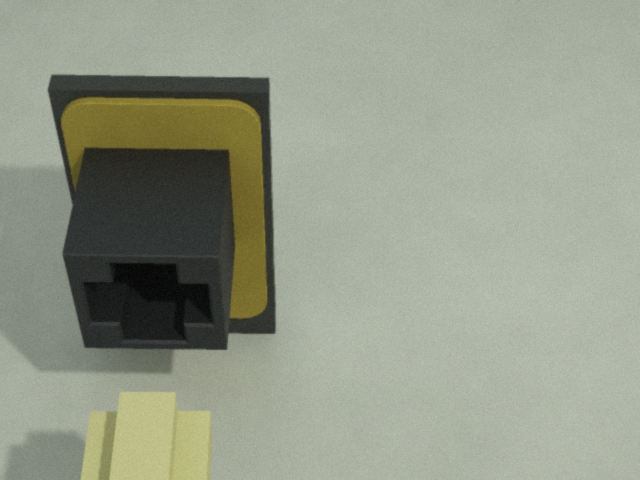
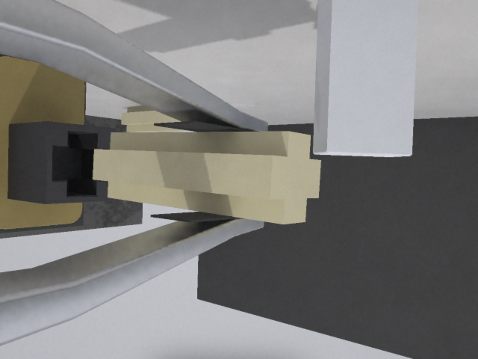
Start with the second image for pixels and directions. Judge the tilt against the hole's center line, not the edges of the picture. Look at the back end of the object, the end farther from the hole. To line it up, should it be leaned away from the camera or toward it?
Away
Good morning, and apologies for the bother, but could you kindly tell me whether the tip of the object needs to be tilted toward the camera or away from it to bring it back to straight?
Toward
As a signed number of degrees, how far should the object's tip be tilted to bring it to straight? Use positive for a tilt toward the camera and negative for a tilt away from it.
+2°
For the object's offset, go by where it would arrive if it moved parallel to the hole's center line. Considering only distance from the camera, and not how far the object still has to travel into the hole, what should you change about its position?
Move it farther from the camera
